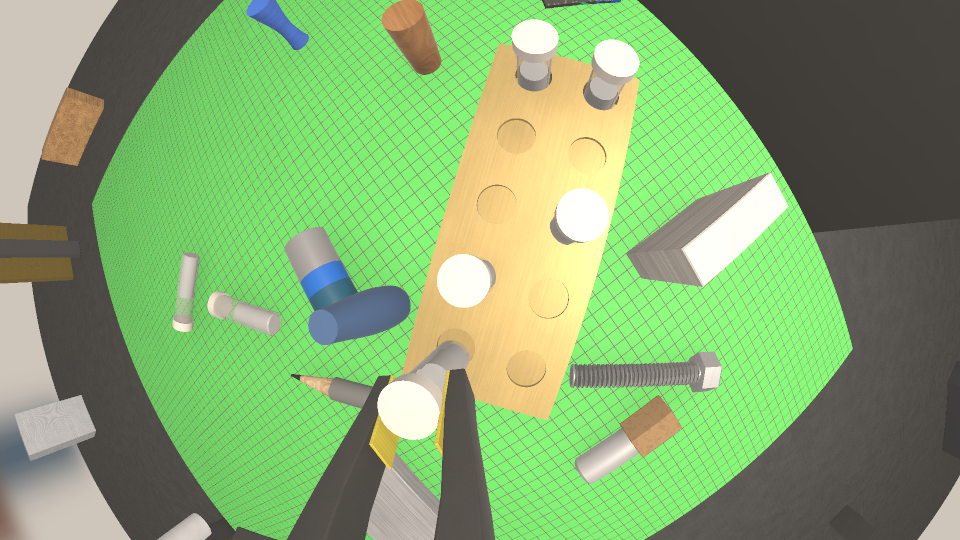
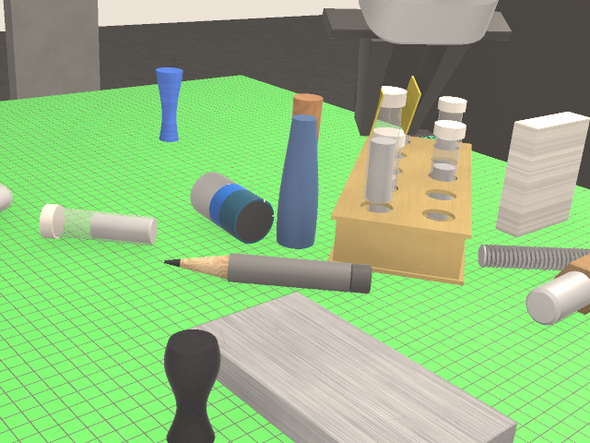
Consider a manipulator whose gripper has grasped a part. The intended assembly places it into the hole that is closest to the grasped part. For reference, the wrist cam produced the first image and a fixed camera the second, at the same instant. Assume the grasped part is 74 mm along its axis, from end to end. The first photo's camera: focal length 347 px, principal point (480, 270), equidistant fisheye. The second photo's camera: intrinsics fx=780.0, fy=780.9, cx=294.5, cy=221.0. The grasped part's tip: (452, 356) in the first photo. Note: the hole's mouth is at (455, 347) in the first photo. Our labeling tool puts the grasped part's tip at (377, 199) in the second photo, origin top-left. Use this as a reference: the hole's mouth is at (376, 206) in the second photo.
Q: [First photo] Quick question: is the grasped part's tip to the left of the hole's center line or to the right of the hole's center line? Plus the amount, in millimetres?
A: Left, 1 mm

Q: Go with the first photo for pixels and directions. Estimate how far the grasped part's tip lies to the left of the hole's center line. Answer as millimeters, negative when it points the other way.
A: 1

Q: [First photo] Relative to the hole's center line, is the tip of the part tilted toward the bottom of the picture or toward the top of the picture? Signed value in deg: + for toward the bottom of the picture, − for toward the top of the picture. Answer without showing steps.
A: 0

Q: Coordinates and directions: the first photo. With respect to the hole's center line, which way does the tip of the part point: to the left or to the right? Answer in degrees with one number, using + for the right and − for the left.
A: 1

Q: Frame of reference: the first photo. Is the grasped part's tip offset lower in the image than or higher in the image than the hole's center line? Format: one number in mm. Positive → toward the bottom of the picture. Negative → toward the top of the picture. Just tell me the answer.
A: 4
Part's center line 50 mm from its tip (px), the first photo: (426, 388)
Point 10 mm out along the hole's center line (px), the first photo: (452, 352)
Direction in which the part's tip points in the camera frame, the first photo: [0.14, -0.02, 0.99]
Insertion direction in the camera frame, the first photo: [0.12, -0.02, 0.99]
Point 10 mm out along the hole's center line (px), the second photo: (378, 192)
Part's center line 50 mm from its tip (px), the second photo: (384, 126)
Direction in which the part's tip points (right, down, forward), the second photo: [-0.05, 0.92, 0.38]
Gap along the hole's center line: 6 mm
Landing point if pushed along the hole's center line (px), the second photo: (376, 208)
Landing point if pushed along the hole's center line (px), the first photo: (454, 353)
